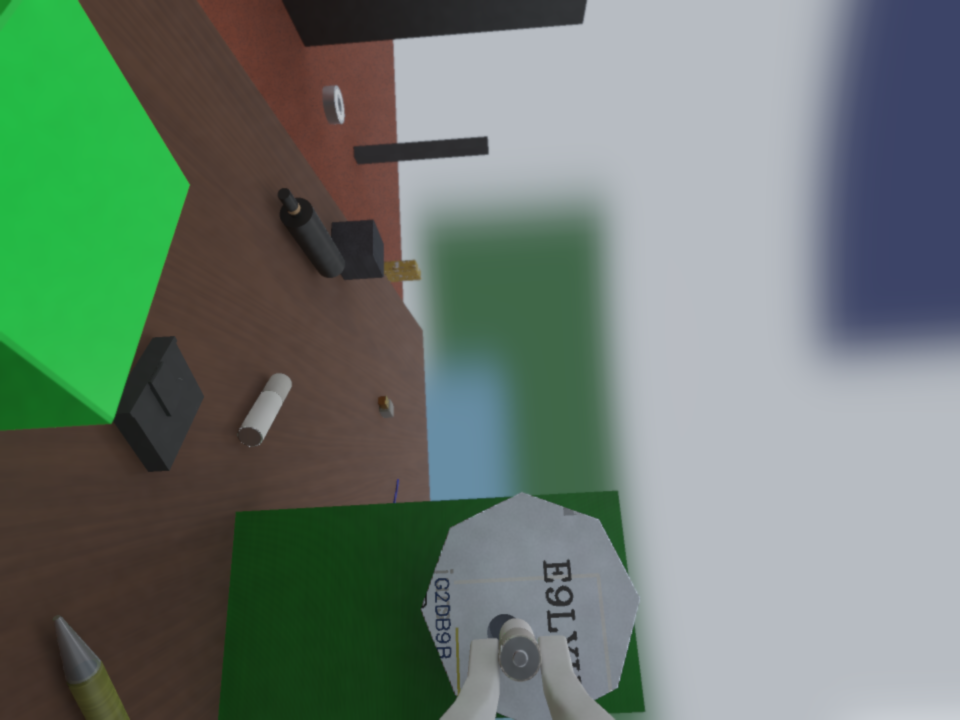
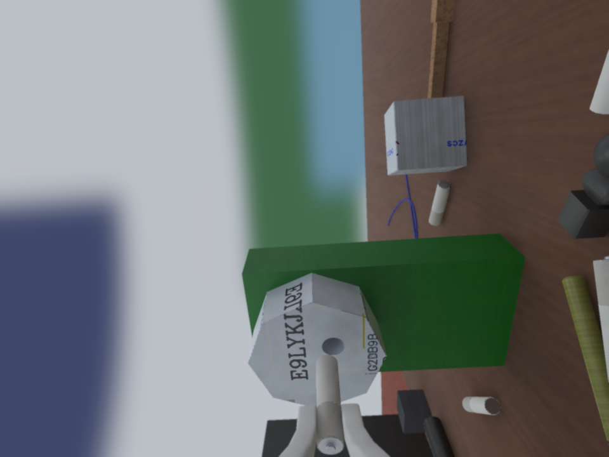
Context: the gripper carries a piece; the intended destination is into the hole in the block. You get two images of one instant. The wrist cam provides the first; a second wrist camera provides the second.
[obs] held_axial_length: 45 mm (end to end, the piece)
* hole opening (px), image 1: (504, 632)
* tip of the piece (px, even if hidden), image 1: (516, 636)
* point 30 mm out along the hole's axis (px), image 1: (503, 643)
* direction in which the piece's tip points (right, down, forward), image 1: [0.04, 0.32, 0.95]
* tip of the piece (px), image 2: (326, 362)
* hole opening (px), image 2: (333, 346)
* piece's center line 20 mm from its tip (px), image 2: (328, 395)
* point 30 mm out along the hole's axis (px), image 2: (337, 393)
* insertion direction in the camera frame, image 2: [0.00, -0.42, 0.91]
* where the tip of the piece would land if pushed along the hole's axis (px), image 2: (325, 346)
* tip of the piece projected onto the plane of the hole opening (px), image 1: (516, 633)
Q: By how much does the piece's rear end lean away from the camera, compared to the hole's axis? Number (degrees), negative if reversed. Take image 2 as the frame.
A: -1
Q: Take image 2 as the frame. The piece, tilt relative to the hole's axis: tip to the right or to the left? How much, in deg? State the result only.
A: 1 degree right
